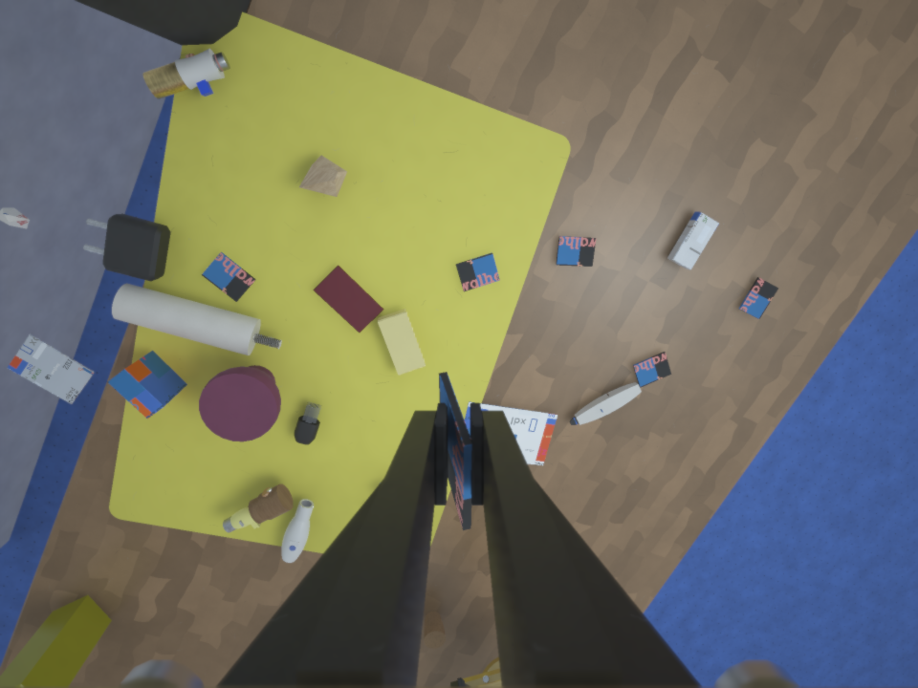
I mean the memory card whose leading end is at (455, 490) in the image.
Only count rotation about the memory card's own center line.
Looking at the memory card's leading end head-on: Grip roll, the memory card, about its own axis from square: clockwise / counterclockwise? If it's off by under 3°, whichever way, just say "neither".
clockwise
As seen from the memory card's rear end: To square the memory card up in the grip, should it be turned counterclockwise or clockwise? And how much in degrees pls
14.5° clockwise
